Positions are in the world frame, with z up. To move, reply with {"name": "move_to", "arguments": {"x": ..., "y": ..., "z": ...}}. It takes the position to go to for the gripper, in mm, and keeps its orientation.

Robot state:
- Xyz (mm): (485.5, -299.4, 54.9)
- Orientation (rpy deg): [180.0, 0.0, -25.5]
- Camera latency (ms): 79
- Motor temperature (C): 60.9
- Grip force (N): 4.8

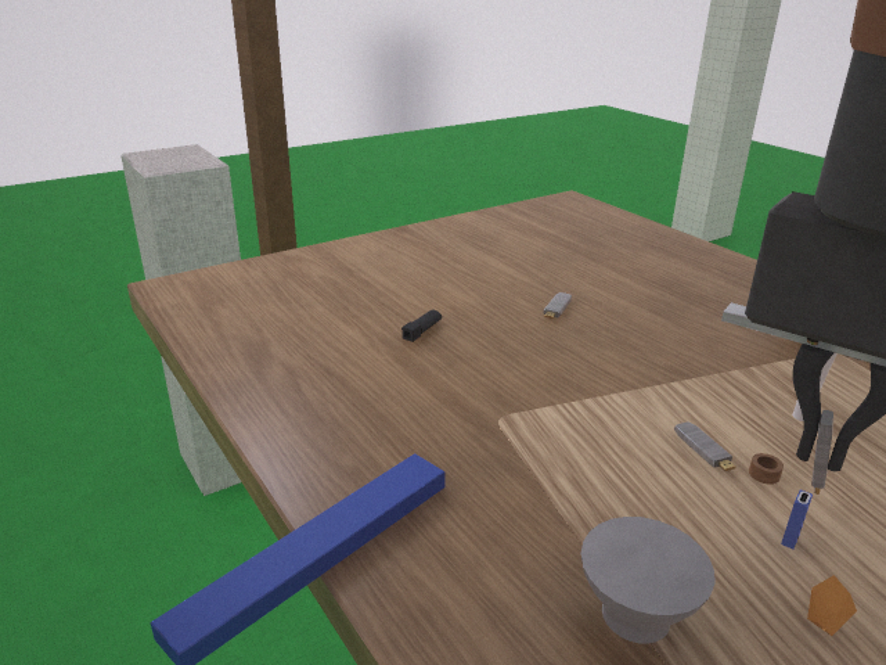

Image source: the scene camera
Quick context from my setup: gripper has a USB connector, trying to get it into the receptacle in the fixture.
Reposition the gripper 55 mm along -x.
{"name": "move_to", "arguments": {"x": 430.5, "y": -299.4, "z": 54.9}}
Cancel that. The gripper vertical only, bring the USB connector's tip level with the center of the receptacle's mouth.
{"name": "move_to", "arguments": {"x": 485.5, "y": -299.4, "z": 48.3}}
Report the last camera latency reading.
79 ms
